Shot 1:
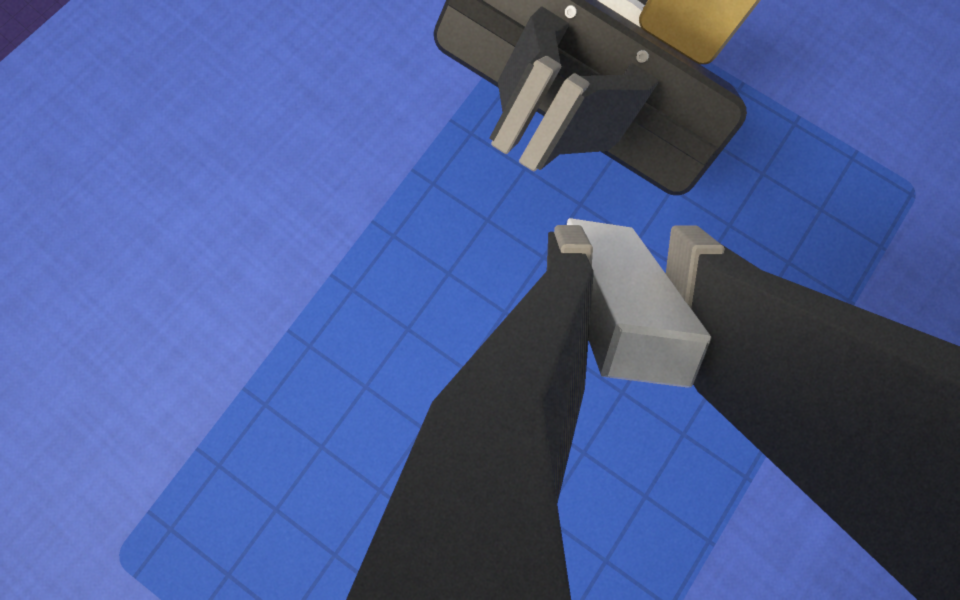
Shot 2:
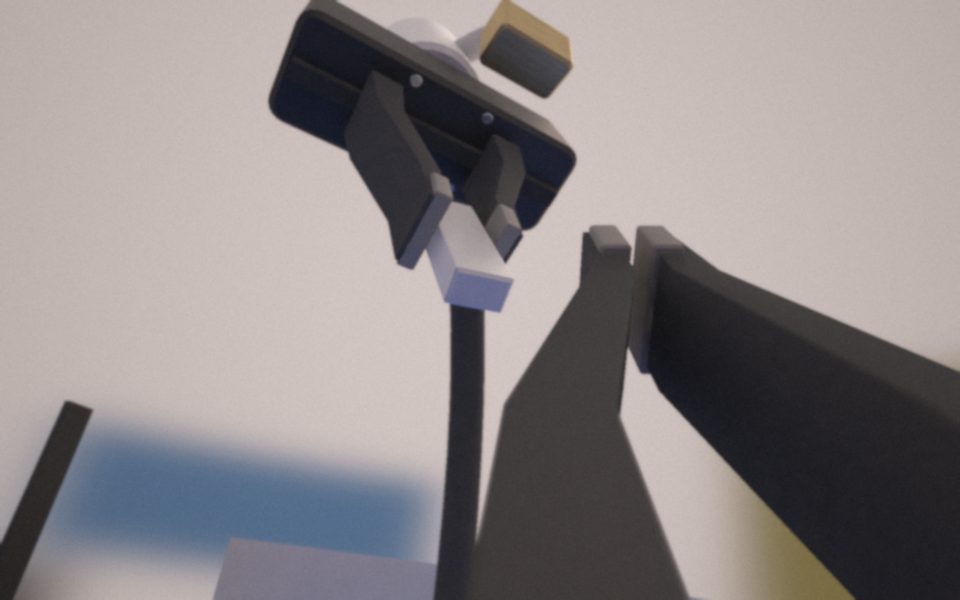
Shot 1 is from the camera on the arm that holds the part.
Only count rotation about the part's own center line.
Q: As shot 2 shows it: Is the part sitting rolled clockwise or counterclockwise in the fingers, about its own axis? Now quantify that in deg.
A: counterclockwise, 10°
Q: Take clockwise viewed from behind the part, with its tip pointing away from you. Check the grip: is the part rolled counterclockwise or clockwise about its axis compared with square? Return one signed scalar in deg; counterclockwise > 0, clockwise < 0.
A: -10
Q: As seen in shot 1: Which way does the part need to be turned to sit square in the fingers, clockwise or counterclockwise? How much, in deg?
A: counterclockwise, 10°
